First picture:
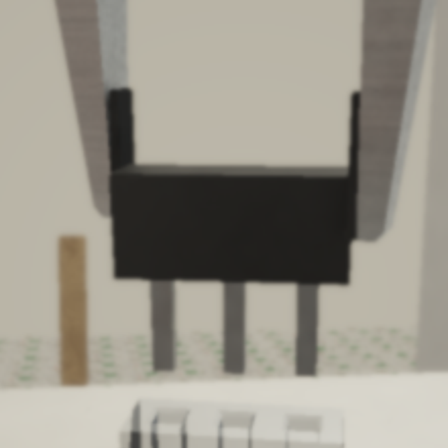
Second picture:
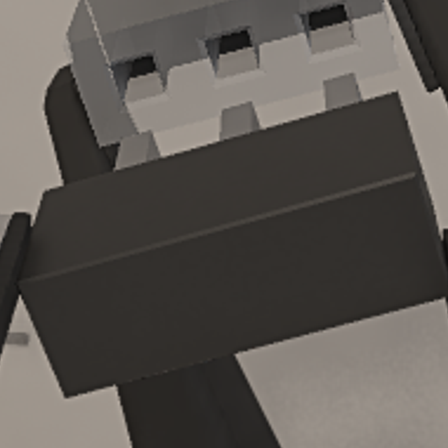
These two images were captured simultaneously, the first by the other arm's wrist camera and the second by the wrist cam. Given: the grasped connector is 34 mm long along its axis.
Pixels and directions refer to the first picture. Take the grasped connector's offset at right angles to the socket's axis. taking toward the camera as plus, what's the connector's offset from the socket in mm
+3.3 mm
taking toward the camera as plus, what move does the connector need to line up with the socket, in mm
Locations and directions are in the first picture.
-3.3 mm
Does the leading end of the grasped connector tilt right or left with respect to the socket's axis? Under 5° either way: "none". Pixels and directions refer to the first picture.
none
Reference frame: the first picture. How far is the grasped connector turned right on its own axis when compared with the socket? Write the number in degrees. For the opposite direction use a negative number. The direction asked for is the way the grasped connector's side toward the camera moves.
1
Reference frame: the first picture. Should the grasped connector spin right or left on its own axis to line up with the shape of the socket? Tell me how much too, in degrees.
1° left
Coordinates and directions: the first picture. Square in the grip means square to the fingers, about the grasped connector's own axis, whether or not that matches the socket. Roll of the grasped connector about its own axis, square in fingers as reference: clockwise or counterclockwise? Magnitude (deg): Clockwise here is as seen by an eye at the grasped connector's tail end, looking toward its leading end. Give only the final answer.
20° counterclockwise
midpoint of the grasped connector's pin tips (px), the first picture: [235, 370]
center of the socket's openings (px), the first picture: [235, 419]
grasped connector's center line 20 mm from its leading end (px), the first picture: [234, 255]
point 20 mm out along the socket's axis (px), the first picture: [234, 311]
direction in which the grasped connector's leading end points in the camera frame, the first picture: [0.00, 0.96, 0.27]
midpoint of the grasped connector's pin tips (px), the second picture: [241, 119]
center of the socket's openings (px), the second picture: [231, 57]
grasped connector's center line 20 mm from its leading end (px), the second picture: [237, 210]
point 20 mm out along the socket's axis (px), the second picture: [227, 133]
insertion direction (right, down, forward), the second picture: [0.00, -0.31, 0.95]
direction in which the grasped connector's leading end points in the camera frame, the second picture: [0.00, -0.31, 0.95]
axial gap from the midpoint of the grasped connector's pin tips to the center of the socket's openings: 10.6 mm
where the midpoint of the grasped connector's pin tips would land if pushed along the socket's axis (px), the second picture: [242, 79]
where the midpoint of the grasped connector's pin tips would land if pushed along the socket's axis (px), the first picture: [235, 427]
